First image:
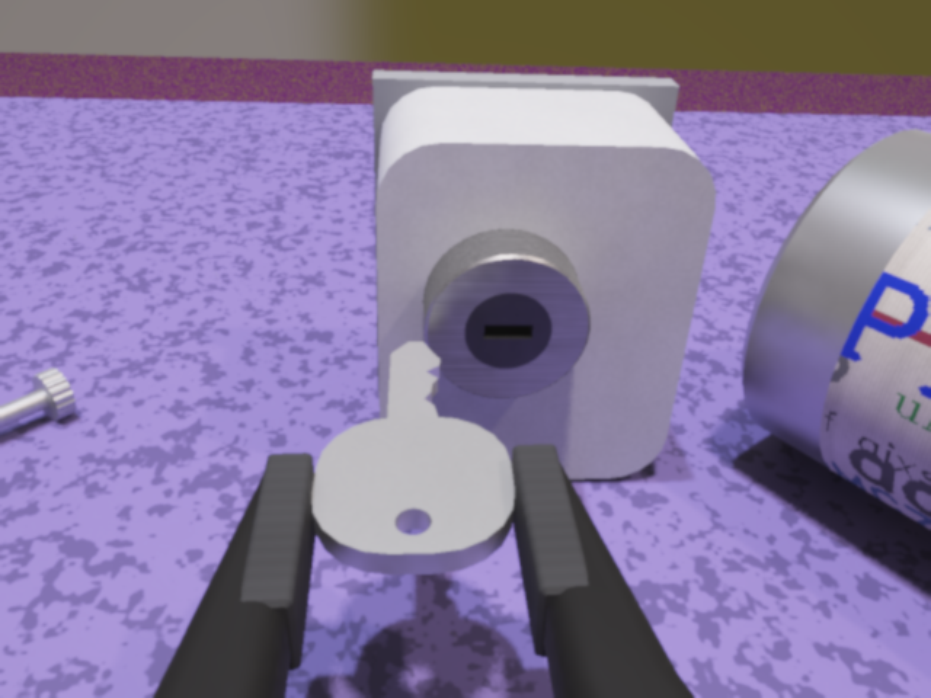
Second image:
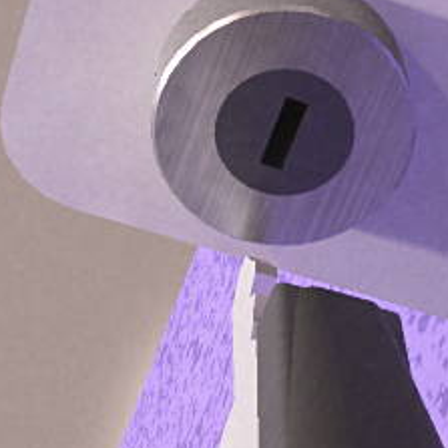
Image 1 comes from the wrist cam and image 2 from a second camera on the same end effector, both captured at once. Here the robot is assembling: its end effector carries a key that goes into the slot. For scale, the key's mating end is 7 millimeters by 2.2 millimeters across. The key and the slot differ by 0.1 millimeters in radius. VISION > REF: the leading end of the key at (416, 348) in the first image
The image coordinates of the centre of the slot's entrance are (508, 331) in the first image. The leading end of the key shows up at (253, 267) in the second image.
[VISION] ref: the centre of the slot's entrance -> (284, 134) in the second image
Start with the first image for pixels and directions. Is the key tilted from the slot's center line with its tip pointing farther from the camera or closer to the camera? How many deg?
Closer, 1°

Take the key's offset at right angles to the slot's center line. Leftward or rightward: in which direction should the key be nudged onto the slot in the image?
Rightward

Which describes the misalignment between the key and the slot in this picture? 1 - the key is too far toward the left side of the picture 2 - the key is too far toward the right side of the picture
1
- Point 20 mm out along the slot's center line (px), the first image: (525, 411)
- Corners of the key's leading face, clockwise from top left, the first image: (408, 341), (423, 341), (423, 354), (408, 354)
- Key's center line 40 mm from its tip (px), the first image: (413, 556)
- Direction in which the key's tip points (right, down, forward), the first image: [-0.04, -0.55, 0.83]
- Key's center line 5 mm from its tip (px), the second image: (254, 296)
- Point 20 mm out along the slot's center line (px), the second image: (293, 244)
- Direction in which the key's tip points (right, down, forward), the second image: [-0.09, -0.55, 0.83]
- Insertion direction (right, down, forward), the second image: [-0.07, -0.53, 0.85]
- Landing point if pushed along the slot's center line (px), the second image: (253, 257)
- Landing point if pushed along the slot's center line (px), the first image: (415, 341)
